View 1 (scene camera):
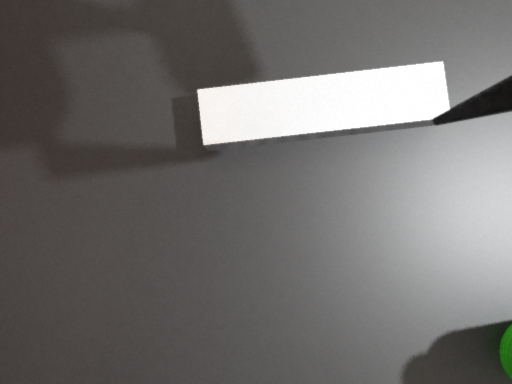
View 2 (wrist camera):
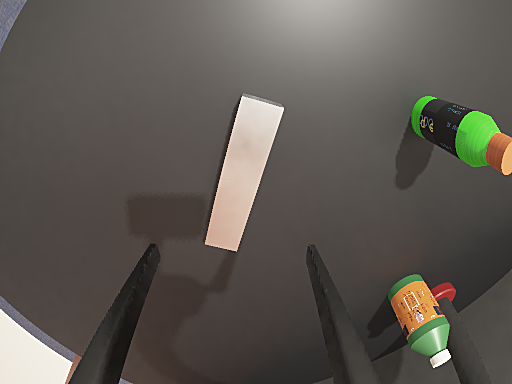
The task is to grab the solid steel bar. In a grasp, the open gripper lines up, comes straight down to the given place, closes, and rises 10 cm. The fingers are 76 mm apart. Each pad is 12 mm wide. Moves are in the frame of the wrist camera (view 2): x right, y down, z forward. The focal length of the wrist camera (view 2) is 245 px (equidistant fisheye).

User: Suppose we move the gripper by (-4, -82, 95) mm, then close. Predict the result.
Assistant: It swings in the fingers, since they grip too far from its center of mass.

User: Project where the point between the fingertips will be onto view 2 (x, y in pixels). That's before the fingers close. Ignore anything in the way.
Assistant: (237, 134)

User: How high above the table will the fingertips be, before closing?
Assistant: 7 mm

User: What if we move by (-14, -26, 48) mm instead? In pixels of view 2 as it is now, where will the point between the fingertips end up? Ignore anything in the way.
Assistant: (216, 197)

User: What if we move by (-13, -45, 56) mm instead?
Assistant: (220, 172)
